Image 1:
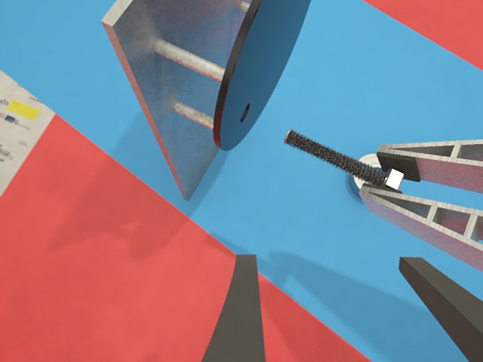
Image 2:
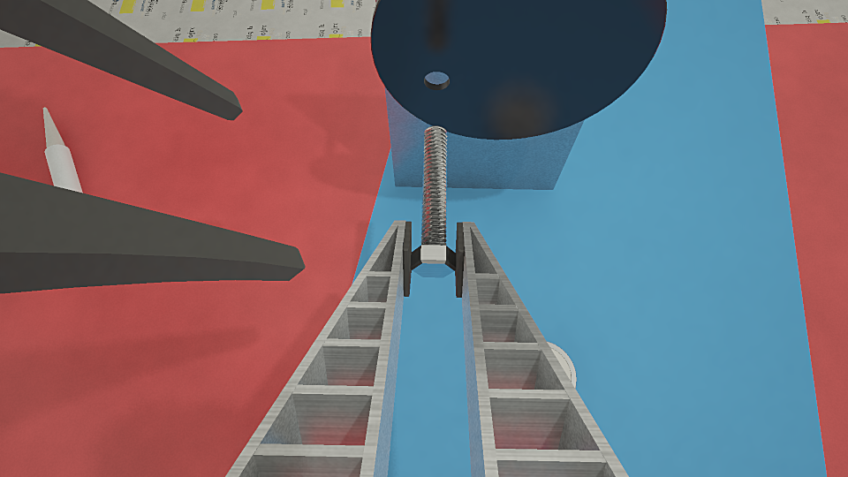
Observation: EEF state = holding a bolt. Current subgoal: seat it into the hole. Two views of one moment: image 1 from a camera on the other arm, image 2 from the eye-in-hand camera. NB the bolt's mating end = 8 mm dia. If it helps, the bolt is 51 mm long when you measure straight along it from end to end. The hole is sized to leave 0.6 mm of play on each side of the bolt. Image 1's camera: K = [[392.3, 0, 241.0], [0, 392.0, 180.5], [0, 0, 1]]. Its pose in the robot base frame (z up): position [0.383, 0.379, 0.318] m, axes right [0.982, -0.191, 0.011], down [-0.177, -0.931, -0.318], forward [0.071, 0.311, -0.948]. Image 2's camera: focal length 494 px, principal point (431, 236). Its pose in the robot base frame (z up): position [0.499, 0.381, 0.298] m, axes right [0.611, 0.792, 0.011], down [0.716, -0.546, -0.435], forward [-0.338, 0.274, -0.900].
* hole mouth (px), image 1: (245, 113)
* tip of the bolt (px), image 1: (286, 135)
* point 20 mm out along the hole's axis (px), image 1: (286, 132)
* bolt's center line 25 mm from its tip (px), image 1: (339, 160)
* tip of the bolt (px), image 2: (435, 132)
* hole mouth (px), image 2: (436, 81)
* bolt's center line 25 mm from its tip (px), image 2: (434, 196)
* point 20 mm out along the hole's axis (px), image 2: (436, 126)
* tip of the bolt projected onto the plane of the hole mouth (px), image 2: (436, 86)
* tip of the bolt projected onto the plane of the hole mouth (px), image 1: (245, 115)
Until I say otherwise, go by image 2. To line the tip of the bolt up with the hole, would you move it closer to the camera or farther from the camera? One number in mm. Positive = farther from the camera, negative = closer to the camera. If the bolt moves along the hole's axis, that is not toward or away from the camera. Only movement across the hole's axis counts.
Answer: -2.5
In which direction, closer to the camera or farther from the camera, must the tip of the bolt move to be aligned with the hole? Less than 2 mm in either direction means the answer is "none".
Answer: closer
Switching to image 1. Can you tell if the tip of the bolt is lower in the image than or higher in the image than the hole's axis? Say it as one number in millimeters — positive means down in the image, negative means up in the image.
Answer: 1.1
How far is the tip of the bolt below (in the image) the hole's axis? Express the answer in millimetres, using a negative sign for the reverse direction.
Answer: 1.1
